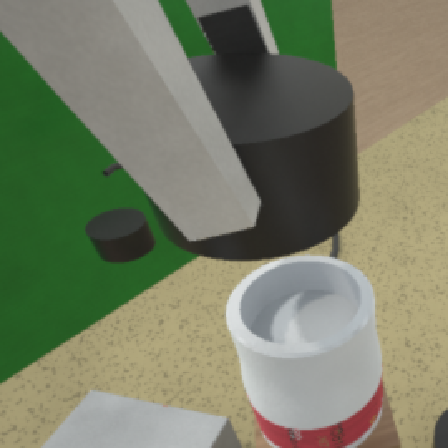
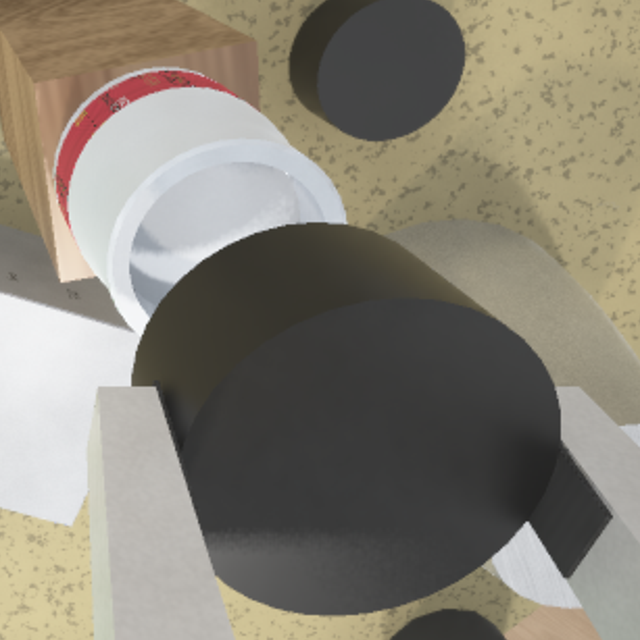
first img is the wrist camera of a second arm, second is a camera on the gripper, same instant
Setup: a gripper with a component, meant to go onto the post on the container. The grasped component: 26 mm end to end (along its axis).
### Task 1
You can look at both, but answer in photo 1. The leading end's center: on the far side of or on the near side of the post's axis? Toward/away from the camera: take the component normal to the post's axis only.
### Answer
far side

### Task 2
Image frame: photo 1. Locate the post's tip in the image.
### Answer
(301, 299)

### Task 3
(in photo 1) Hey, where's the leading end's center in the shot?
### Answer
(262, 199)

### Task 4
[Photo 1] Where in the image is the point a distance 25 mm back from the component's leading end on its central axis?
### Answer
(239, 94)

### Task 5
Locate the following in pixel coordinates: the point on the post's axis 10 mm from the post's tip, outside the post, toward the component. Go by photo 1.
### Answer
(296, 273)

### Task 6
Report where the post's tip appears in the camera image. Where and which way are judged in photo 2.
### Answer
(227, 256)

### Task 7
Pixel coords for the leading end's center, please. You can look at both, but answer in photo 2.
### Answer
(289, 370)

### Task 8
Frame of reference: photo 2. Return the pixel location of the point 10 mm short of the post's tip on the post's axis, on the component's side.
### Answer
(246, 279)

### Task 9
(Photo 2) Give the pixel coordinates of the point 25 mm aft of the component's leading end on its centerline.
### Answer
(363, 466)

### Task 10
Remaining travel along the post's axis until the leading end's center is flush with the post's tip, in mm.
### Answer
33.2 mm

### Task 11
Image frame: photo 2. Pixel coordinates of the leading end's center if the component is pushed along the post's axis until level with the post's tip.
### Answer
(221, 281)

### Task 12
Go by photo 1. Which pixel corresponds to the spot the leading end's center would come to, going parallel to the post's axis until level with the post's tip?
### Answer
(285, 298)
